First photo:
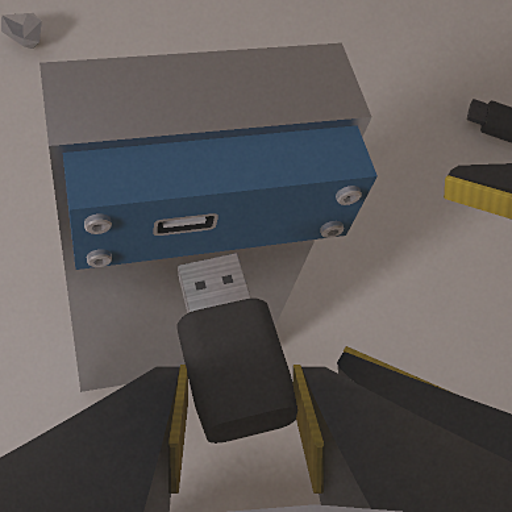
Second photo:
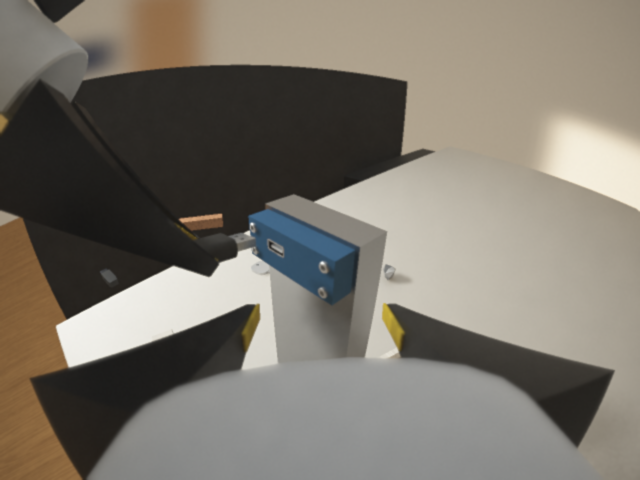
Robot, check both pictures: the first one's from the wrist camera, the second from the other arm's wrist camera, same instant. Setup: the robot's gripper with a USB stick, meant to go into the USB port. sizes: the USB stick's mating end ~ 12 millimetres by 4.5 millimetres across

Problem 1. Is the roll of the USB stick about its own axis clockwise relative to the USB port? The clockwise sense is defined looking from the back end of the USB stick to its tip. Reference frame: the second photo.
No
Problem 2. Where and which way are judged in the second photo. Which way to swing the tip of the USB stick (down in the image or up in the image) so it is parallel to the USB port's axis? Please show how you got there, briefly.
Tip at [249, 239]
20 mm back along its center line: [214, 249]
If it were straight, that would be at [214, 253]
The difference has a component of 4.1 px up in the image
At about 2.15 px/mm, that's 4.1 / 2.15 = 1.9 mm
Its back end leans asin(1.9 / 20) = 5° that way, so its tip points down in the image
So: Up
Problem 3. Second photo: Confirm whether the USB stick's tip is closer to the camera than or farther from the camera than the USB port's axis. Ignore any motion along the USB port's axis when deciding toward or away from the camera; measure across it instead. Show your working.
The second photo: tip at [249, 239], USB port at [275, 248]
The first photo: tip at [207, 264], USB port at [185, 224]
Let g be the gap along the axis, d the offset away from the second photo's camera, and s the offset downward in the second photo
s ≈ -9.6 mm
In the second photo it looks 10.4 mm out along the axis: 0.85 g + 0.52 d + 0.02 s = 10.4
In the first photo it looks 2.6 mm across the axis (right is positive): -0.92 d + 0.4 s = 2.6
Solving: g = 16.7 mm, d = -7.0 mm
So: Closer
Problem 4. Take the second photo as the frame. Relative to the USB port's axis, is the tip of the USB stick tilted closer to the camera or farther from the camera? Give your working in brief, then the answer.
Tip at [249, 239]
20 mm back along its center line: [214, 249]
If it were straight, that would be at [214, 253]
The difference has a component of 1.3 px closer to the camera
At about 0.76 px/mm, that's 1.3 / 0.76 = 1.7 mm
Its back end leans asin(1.7 / 20) = 5° that way, so its tip points farther from the camera
So: Farther
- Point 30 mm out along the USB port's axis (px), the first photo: [212, 350]
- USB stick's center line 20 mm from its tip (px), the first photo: [232, 354]
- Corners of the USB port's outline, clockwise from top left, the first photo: [157, 221], [214, 215], [212, 227], [156, 234]
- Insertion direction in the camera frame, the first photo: [-0.21, -0.84, 0.50]
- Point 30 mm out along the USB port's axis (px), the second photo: [229, 269]
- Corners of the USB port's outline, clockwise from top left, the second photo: [268, 239], [282, 248], [283, 256], [268, 247]
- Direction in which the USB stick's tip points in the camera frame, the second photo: [0.69, -0.23, 0.69]
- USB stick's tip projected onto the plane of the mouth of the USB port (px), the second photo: [275, 228]
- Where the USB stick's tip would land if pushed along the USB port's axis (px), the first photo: [191, 194]
